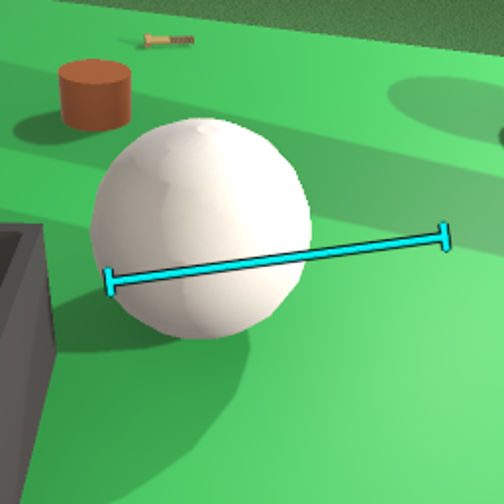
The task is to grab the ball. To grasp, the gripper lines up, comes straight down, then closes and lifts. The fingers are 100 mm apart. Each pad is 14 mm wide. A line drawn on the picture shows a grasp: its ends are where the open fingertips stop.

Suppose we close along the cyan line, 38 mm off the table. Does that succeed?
No
